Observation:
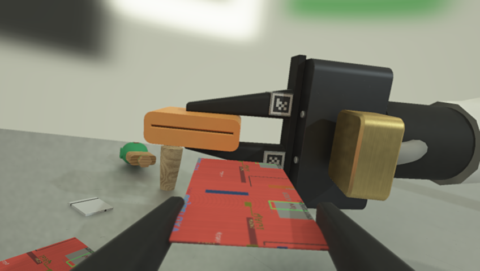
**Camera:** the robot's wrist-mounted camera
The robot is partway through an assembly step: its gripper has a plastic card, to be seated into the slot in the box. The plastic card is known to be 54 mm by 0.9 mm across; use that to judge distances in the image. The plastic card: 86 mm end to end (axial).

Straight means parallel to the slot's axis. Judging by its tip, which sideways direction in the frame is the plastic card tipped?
Left
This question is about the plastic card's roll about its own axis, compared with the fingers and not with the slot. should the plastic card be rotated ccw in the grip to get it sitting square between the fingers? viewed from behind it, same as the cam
yes
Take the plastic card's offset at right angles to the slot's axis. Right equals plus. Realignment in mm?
-31 mm
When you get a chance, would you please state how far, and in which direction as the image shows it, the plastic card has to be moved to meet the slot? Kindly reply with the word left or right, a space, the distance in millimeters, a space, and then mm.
left 31 mm
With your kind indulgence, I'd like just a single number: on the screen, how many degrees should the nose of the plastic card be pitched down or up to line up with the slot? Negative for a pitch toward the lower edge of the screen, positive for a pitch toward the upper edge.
-2°
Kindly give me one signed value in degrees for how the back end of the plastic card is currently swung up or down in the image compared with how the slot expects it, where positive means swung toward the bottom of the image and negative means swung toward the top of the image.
+2°
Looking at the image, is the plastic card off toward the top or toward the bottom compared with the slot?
It's off toward the bottom of the image.
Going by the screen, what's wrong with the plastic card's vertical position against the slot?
It's low
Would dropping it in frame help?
No
